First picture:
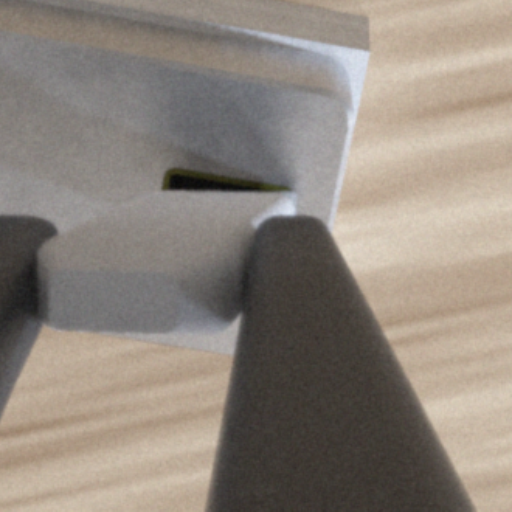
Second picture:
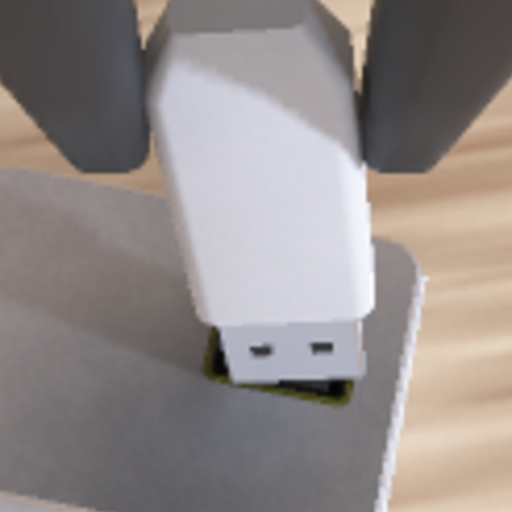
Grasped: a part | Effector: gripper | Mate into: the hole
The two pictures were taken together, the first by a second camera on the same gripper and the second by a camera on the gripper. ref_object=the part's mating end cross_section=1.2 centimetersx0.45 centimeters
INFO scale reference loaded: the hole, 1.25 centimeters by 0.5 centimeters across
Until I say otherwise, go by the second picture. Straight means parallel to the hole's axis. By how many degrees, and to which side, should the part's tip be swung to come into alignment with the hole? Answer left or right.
11 degrees, left
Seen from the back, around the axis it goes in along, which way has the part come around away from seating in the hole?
Counterclockwise
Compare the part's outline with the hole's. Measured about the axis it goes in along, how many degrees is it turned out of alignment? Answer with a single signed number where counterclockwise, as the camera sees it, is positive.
+11 degrees
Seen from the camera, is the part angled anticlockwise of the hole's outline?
Yes
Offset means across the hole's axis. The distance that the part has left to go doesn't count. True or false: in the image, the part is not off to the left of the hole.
True
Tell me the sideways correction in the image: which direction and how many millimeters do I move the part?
Left, 1 mm
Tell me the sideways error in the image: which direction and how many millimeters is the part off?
Right, 1 mm
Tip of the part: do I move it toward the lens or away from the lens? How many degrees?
Away from the lens, 13°
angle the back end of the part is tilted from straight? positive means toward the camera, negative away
-13°
